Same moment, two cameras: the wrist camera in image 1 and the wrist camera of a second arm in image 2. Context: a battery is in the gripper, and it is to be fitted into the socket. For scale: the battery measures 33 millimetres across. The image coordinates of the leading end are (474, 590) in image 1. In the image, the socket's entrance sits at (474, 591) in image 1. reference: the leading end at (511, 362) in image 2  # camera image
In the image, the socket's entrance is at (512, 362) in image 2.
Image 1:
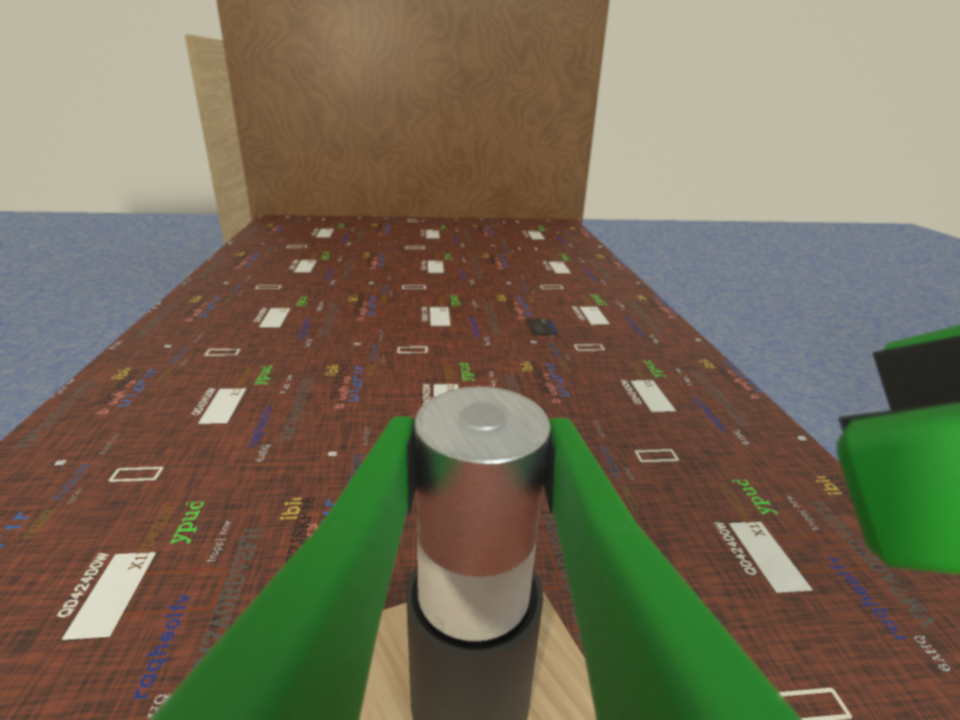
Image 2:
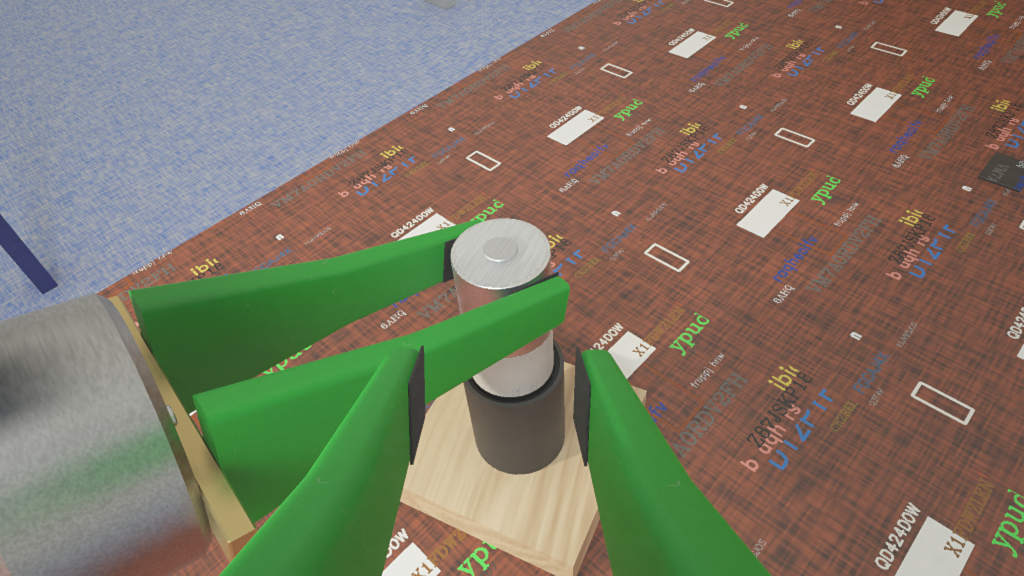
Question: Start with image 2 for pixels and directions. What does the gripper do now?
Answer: It's lined up and straight, so slide it straight in.
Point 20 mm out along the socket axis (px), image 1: (477, 542)
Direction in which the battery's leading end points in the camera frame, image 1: [-0.04, 0.88, 0.46]
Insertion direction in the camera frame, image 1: [-0.04, 0.88, 0.47]
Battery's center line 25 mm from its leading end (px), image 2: (507, 321)
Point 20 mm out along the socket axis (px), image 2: (508, 330)
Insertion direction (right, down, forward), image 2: [0.08, 0.69, 0.72]
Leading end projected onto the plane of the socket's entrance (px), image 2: (511, 362)
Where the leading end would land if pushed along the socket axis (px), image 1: (474, 591)
